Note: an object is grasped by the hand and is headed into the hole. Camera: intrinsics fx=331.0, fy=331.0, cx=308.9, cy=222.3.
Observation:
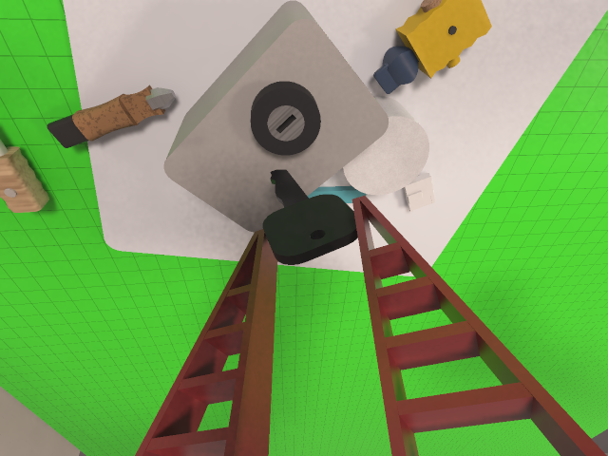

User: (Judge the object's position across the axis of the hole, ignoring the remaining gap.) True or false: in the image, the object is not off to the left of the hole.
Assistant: False
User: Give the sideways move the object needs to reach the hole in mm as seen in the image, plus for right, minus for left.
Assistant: +6.6 mm
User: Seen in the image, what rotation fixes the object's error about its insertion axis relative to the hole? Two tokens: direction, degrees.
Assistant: anticlockwise 30
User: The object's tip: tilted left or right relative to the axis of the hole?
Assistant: Left
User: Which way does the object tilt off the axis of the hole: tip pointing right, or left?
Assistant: Left
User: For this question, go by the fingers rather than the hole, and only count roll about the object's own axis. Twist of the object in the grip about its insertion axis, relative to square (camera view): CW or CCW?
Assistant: CW
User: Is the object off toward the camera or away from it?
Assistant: away
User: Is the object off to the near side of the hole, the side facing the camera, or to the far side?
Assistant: far
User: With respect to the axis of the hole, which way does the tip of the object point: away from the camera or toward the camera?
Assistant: Away
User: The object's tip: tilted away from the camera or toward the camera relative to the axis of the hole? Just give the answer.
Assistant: Away
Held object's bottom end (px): (274, 172)
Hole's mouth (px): (286, 123)
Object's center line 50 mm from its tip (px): (319, 239)
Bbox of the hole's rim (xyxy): [275, 113, 296, 133]
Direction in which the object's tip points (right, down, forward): [-0.32, -0.46, 0.83]
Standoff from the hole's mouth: 18.1 mm
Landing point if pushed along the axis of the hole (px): (272, 150)
